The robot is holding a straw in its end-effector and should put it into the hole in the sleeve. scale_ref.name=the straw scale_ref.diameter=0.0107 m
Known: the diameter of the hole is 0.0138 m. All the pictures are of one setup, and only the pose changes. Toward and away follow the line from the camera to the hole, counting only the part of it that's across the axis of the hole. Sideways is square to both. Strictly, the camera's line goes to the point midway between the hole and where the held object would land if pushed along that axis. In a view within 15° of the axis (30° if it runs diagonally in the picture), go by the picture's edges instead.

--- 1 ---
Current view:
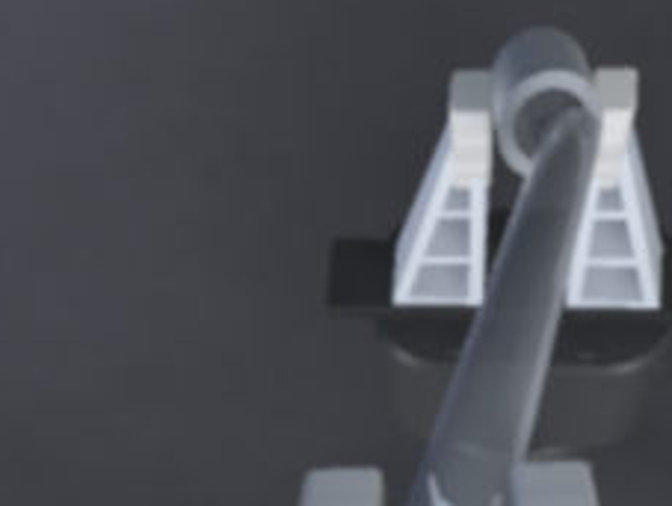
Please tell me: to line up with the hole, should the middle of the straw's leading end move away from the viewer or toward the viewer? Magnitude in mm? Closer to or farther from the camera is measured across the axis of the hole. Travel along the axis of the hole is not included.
Toward, 2.1 mm

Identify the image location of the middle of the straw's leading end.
[572, 137]

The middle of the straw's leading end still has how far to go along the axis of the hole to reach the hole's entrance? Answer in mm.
3.9 mm

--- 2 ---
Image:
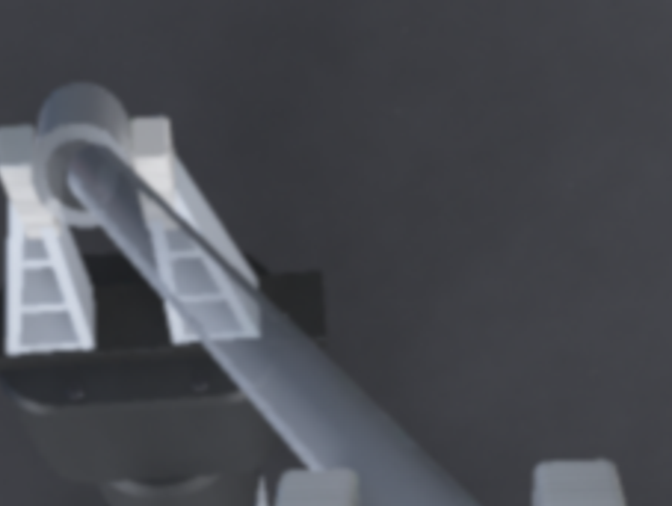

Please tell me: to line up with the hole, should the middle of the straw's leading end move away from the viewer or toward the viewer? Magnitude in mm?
Away, 4.8 mm

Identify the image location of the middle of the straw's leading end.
[96, 174]

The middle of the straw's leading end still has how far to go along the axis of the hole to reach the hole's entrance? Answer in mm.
14.1 mm

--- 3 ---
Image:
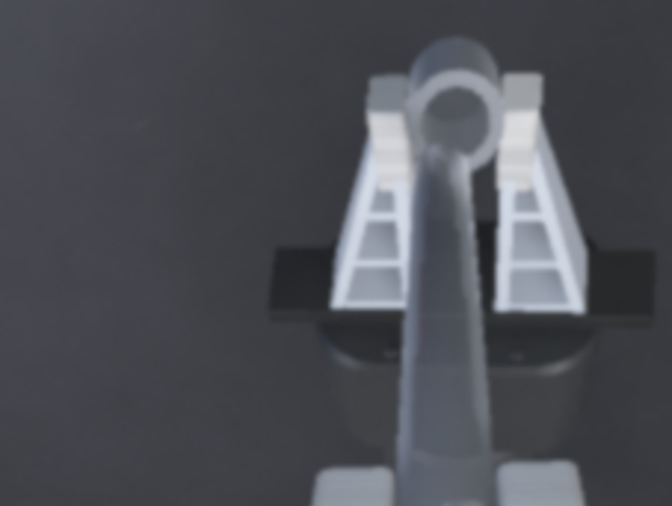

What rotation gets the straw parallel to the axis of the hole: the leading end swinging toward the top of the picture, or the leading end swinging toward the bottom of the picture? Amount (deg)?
0.0°

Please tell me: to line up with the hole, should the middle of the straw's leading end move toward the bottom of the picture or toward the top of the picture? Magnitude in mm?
Up, 5.4 mm

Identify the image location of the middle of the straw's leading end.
[440, 173]

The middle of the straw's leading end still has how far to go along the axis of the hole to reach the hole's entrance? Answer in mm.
Hard to tell when looking along the axis: probably 0 to 26 mm. A side view would settle it.

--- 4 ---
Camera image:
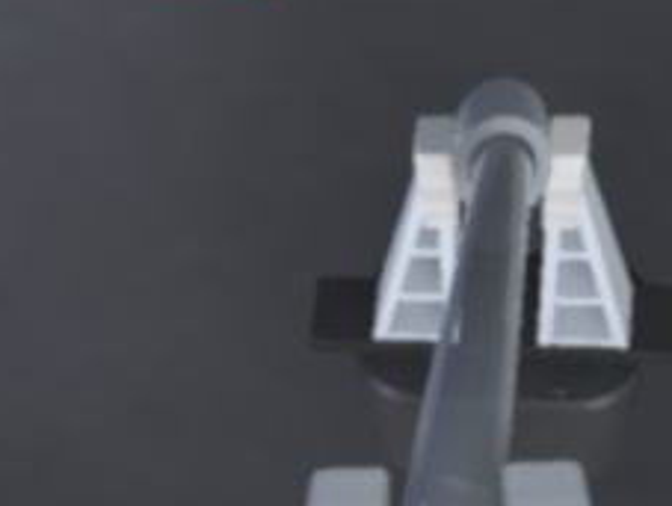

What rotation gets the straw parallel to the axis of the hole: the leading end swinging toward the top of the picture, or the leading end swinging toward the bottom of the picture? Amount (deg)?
Down, 0.1°

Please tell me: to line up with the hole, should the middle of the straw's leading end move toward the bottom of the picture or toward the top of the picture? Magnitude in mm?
Down, 2.2 mm

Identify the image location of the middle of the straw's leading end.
[502, 172]

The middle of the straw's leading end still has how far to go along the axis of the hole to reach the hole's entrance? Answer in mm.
11.2 mm

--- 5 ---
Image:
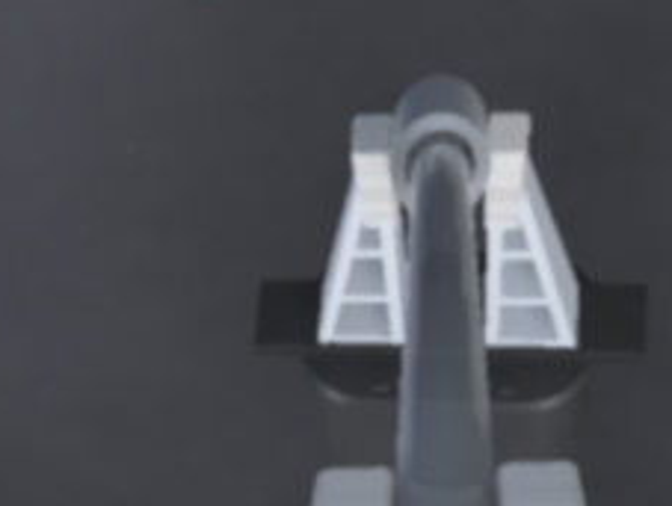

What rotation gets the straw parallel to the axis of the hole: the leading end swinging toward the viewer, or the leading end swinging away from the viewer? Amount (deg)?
0.0°

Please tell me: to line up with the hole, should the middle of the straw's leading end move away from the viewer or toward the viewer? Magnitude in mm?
0.0 mm

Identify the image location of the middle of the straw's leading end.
[440, 173]

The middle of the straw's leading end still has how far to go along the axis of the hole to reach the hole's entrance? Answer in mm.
4.4 mm

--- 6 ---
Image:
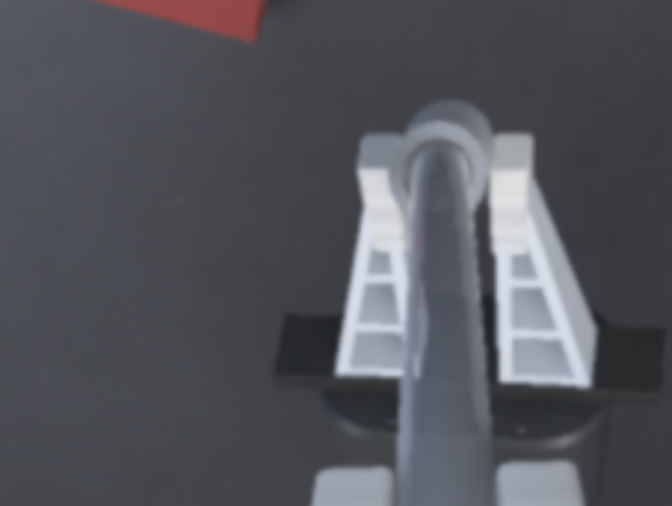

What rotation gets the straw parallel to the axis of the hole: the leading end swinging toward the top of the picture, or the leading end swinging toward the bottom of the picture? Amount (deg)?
Down, 5.6°

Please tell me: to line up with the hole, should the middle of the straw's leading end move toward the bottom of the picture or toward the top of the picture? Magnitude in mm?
Down, 1.7 mm

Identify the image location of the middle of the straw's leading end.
[440, 173]

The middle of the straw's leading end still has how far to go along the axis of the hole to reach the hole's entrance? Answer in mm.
Hard to tell when looking along the axis: probably 0 to 18 mm. A side view would settle it.

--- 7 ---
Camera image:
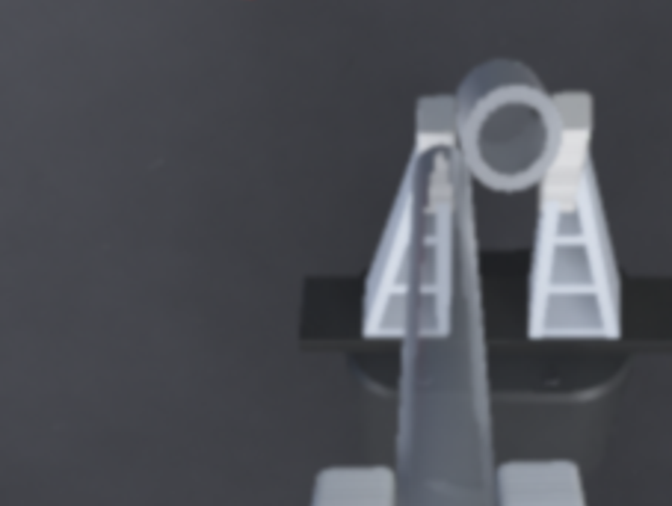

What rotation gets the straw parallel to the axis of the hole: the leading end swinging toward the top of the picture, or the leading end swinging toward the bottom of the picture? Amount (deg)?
Down, 2.9°

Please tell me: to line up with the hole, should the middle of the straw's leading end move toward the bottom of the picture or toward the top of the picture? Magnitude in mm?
Up, 3.8 mm

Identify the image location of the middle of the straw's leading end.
[440, 173]

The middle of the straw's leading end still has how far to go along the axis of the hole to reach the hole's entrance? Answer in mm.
Hard to tell when looking along the axis: probably 0 to 24 mm. A side view would settle it.

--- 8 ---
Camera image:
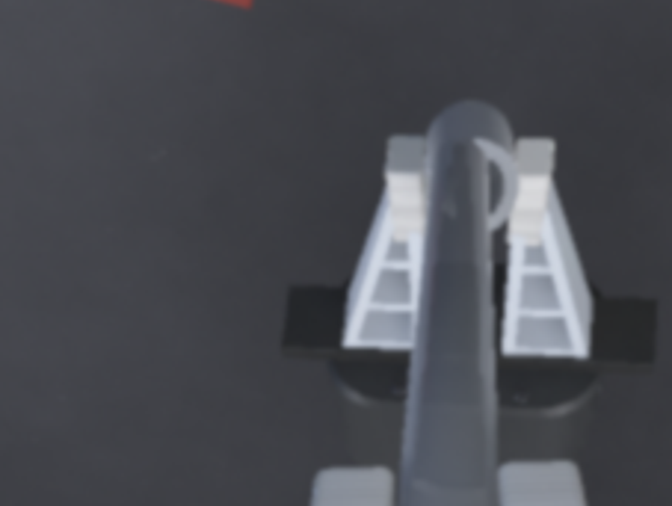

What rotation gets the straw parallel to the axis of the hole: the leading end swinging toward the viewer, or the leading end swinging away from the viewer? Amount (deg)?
Away, 0.3°

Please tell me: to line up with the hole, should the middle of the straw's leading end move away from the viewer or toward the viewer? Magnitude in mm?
Away, 9.9 mm

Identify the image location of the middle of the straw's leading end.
[458, 166]

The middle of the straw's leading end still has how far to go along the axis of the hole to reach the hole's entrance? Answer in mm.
19.1 mm
